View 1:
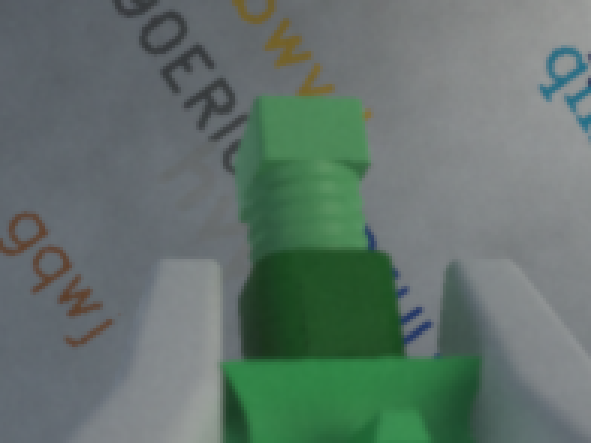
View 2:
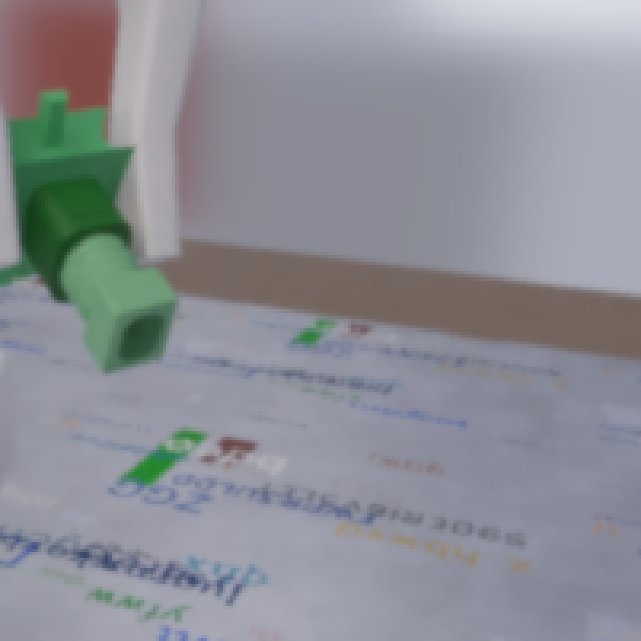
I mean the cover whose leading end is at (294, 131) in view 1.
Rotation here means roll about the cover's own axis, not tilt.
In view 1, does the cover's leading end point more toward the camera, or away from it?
Away
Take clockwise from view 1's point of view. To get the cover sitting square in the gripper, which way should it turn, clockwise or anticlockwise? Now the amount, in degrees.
Anticlockwise, 9°
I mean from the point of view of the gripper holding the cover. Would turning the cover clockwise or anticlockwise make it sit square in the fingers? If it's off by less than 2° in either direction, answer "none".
Anticlockwise
